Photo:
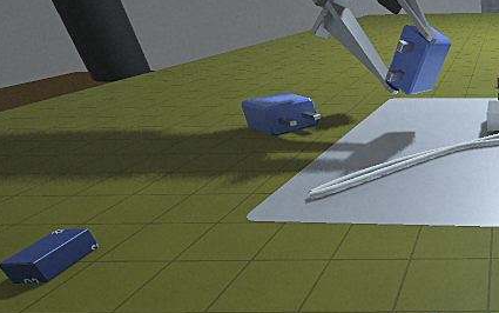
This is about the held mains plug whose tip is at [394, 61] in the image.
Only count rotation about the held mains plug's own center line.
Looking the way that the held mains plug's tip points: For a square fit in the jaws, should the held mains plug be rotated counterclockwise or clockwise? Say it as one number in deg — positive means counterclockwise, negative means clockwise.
15

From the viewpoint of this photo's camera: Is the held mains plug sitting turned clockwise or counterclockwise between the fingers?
counterclockwise

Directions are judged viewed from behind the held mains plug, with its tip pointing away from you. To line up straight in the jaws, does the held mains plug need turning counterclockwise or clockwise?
counterclockwise

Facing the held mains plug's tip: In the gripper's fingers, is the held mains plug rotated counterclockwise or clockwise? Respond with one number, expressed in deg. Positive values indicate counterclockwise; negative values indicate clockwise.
15
